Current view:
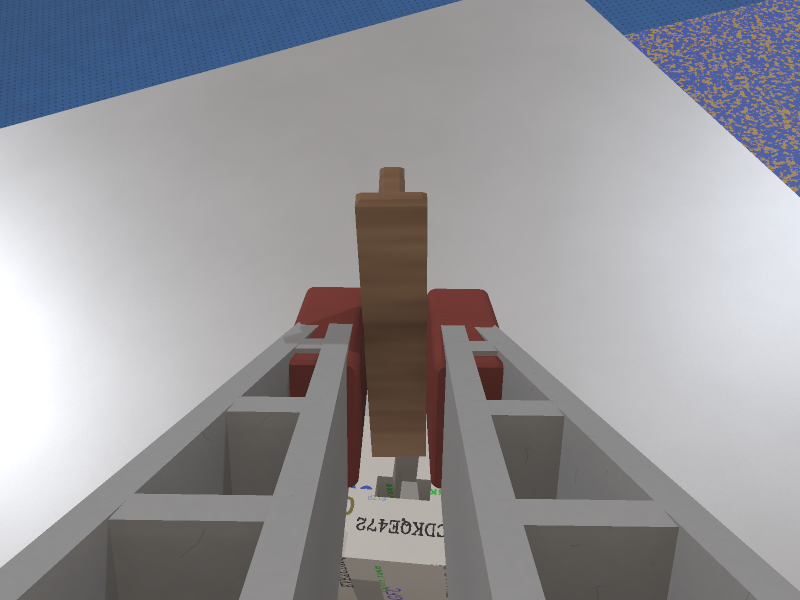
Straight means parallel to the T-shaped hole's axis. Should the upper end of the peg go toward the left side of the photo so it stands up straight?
Yes
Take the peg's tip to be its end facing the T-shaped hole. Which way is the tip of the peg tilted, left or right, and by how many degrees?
Left, 5 degrees
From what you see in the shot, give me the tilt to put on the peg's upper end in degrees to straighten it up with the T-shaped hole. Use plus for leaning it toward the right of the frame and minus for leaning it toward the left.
-5°
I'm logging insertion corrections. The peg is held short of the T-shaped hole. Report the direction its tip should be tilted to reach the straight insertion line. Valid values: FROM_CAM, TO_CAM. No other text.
FROM_CAM
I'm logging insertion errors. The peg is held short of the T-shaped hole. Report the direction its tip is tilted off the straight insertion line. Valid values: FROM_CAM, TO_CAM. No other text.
TO_CAM
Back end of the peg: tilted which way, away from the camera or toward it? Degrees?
Away from the camera, 10°
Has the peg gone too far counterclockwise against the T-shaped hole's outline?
Yes
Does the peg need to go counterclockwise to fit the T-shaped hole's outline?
No
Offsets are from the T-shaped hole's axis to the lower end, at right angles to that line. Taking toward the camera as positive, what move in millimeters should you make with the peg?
-0.7 mm
